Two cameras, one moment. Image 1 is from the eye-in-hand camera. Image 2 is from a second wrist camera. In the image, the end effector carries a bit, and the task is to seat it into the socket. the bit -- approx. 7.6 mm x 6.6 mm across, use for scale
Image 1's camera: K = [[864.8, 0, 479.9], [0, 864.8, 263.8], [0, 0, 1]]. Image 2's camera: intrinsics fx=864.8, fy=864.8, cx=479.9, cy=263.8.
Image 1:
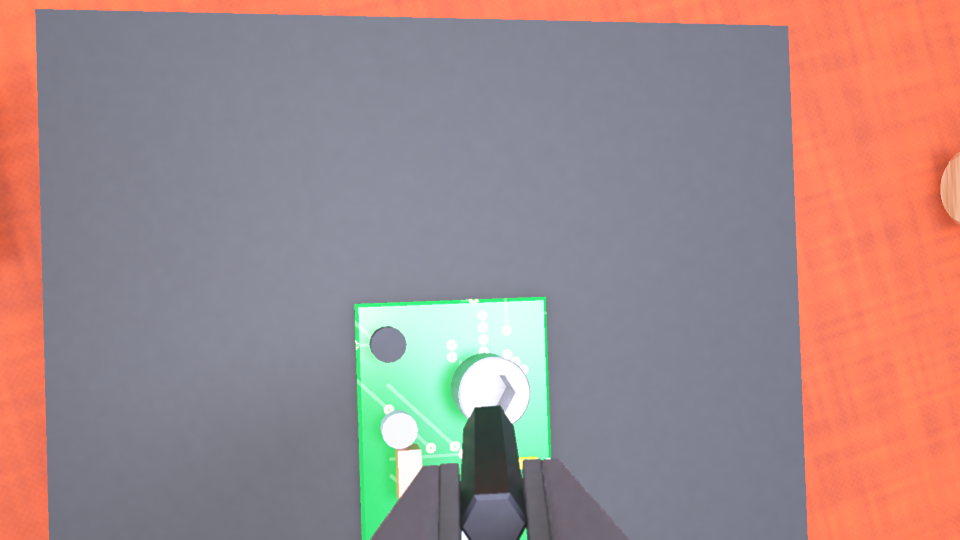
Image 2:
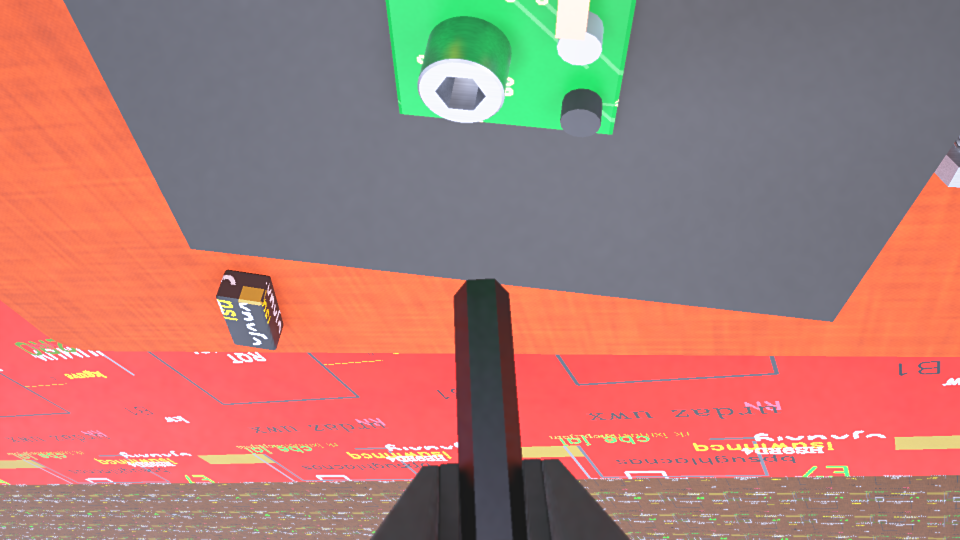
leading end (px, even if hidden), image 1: (488,426)
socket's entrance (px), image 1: (495,393)
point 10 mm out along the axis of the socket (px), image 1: (506,400)
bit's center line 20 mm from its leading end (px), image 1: (490,472)
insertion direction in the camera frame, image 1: [-0.18, 0.02, 0.98]
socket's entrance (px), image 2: (460,93)
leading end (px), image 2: (481,292)
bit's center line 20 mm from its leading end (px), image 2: (488,421)
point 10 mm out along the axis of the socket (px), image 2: (450,140)
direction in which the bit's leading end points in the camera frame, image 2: [-0.04, -0.77, 0.64]
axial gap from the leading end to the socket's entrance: 36 mm
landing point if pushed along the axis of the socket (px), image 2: (512,99)
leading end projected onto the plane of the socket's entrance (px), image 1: (452,395)
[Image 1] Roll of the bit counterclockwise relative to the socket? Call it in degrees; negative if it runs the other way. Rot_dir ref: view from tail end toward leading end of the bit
2
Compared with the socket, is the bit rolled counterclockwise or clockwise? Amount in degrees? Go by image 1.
2° counterclockwise
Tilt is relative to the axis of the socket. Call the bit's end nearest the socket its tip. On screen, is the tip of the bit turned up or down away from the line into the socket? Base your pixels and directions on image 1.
up
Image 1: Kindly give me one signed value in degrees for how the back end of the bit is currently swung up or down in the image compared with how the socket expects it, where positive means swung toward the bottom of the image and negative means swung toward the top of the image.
+7°
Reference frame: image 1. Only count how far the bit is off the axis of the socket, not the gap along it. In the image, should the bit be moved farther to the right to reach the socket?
Yes
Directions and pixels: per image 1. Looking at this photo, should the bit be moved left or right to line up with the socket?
It should be moved right.
